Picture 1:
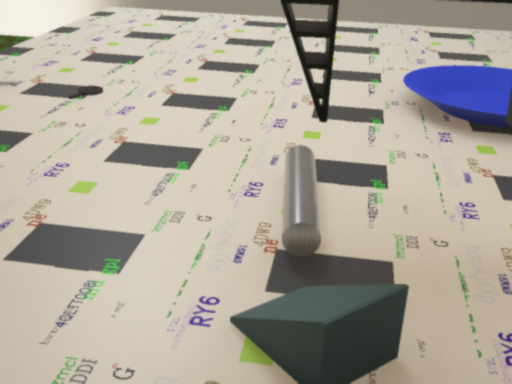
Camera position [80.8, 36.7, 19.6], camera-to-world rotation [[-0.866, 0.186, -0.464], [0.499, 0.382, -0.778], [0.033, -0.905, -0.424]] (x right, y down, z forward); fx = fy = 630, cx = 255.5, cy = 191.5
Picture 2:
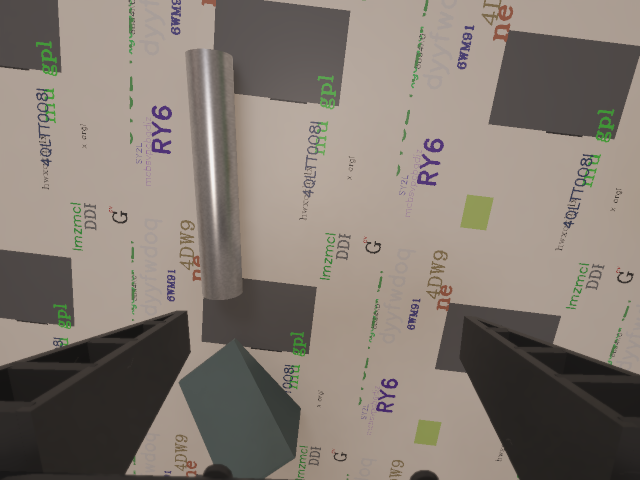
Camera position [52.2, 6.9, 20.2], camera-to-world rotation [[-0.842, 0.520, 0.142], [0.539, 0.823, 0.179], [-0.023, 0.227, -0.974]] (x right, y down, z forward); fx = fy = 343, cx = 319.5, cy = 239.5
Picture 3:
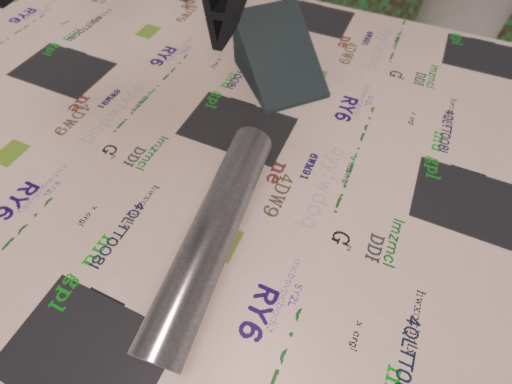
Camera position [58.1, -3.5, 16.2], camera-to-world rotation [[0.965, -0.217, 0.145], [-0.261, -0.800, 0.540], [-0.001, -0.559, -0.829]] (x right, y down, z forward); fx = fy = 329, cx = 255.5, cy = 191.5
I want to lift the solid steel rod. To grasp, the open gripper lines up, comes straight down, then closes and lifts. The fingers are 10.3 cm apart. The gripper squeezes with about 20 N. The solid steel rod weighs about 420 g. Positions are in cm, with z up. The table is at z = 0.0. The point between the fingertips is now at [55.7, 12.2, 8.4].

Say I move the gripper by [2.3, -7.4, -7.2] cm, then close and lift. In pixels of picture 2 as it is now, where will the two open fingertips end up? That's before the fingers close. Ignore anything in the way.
[126, 185] and [311, 188]

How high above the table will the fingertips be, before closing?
1.2 cm

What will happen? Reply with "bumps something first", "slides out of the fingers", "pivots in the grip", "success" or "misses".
success

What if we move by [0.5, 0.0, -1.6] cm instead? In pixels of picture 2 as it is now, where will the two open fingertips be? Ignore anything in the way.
[194, 319] and [437, 323]

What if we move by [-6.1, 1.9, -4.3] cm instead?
[345, 259] and [559, 262]
